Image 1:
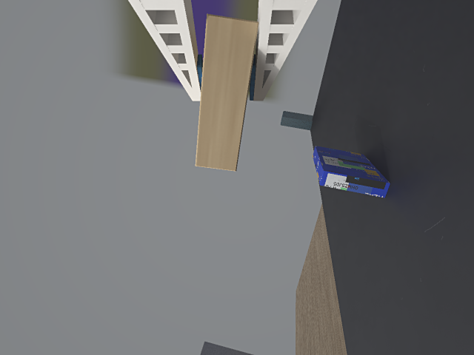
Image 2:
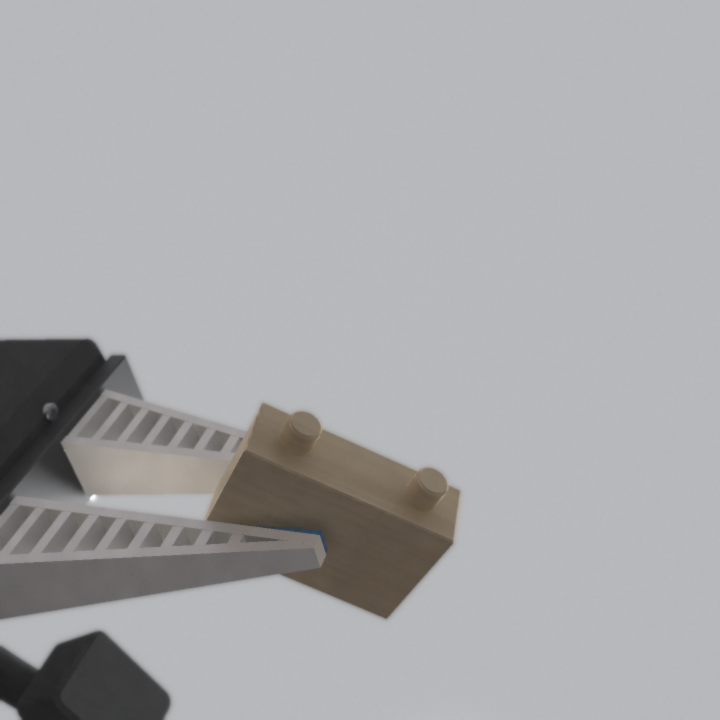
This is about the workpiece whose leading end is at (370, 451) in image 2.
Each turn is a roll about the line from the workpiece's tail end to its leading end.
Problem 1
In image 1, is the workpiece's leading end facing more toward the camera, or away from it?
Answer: away
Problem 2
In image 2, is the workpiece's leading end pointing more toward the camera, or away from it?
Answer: toward
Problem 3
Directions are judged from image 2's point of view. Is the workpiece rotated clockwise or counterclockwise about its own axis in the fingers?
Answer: counterclockwise
